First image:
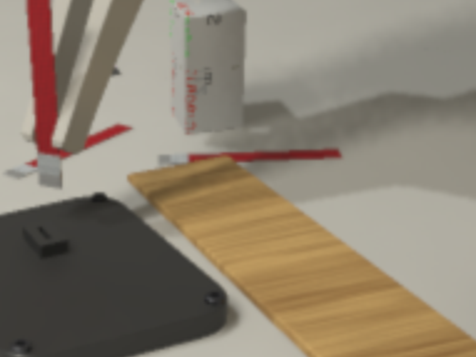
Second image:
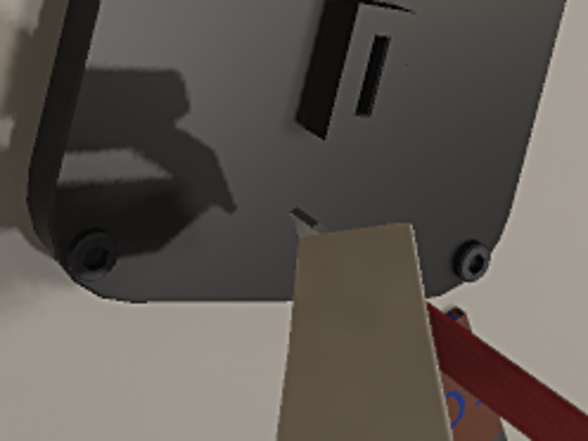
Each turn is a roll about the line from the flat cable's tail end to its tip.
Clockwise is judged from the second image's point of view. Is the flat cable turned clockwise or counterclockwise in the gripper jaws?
counterclockwise
